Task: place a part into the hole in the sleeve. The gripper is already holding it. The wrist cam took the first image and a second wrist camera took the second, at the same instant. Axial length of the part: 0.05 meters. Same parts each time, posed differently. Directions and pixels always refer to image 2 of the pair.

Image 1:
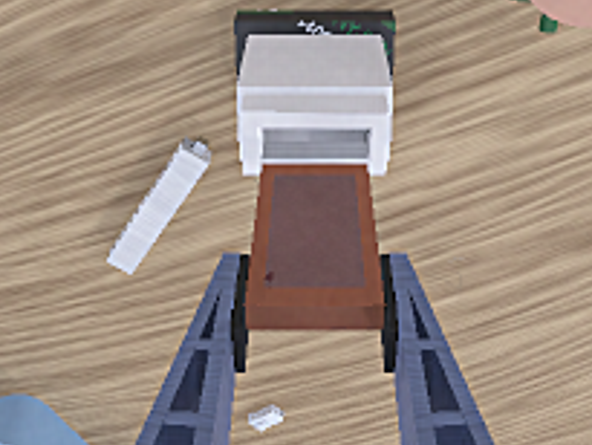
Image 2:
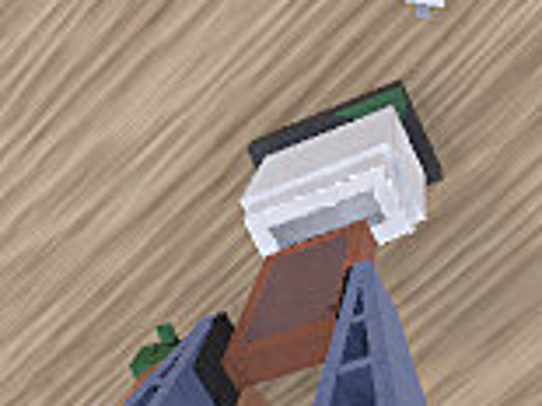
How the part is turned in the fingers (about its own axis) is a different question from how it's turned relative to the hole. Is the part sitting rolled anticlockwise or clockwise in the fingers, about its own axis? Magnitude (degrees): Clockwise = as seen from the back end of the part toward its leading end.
0°
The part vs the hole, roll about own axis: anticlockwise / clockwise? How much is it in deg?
0°
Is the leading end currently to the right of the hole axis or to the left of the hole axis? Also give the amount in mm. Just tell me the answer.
0 mm
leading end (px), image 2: (321, 249)

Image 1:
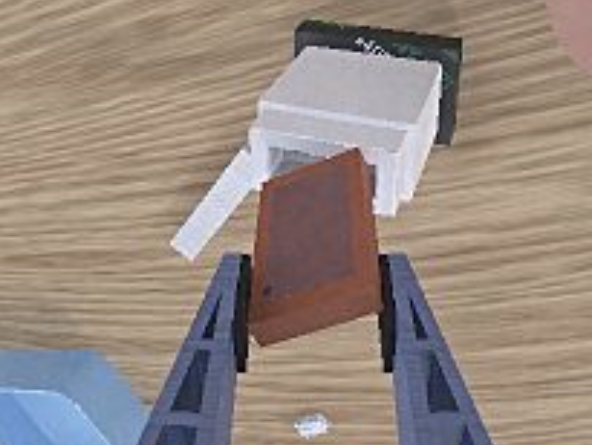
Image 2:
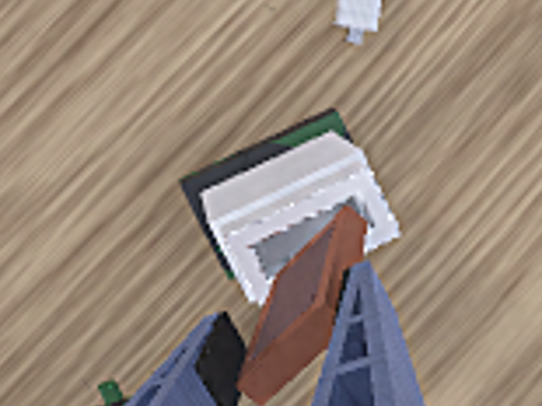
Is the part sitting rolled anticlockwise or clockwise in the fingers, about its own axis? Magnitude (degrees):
24° anticlockwise
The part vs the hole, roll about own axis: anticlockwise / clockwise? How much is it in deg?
24° anticlockwise
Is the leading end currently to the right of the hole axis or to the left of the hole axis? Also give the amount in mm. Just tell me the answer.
1 mm right
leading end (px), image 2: (320, 249)

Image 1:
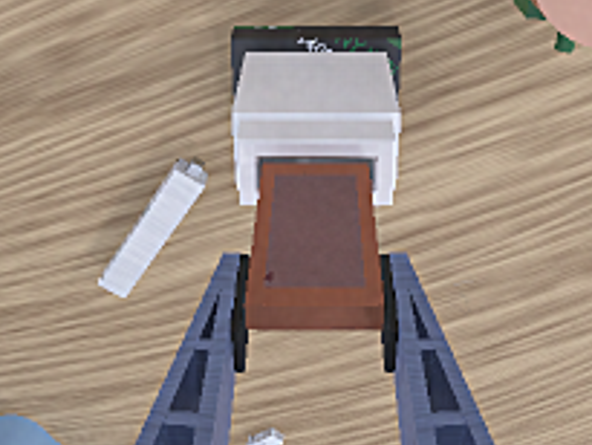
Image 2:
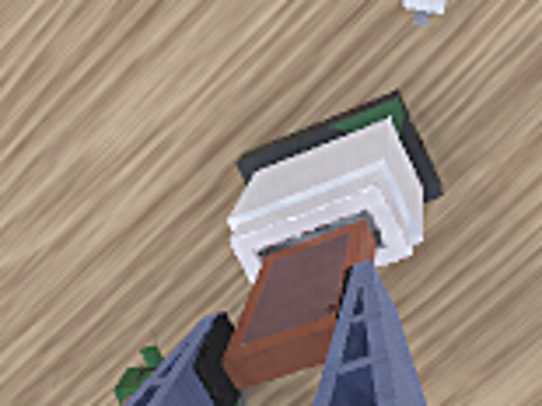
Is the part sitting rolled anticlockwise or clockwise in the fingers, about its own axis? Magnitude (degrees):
0°
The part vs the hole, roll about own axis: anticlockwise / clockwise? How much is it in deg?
0°
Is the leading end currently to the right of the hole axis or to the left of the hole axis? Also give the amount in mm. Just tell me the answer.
0 mm
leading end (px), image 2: (320, 249)
